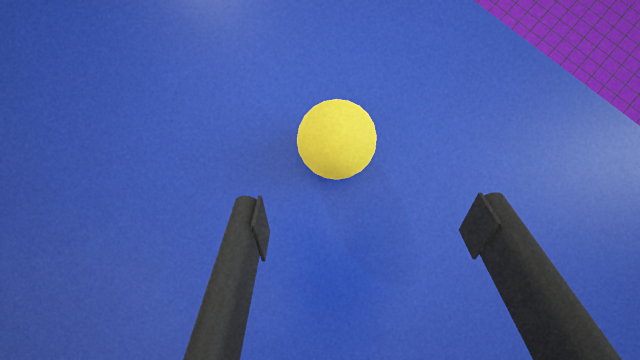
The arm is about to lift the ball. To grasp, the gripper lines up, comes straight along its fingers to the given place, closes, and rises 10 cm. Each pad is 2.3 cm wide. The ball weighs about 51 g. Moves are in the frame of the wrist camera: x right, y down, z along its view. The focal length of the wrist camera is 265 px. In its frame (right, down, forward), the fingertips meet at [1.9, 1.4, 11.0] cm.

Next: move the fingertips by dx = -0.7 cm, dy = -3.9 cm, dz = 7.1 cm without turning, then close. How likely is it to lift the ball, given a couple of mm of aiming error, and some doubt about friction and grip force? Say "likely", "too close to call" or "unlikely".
likely

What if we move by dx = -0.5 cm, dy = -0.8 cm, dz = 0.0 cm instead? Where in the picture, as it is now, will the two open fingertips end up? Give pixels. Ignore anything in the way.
[253, 194] and [454, 191]

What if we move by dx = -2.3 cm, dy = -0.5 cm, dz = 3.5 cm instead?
[237, 197] and [389, 195]

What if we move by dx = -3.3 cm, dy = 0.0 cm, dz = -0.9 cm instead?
[174, 217] and [392, 214]

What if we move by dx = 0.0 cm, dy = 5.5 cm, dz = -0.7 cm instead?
[262, 358] and [477, 356]

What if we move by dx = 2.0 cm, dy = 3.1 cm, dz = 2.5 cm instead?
[315, 269] and [479, 267]

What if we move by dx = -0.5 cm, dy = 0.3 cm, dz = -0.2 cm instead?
[254, 221] and [459, 219]

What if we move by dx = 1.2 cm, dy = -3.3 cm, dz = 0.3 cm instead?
[297, 137] and [492, 134]

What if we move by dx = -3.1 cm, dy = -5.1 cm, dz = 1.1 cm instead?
[203, 99] and [384, 96]
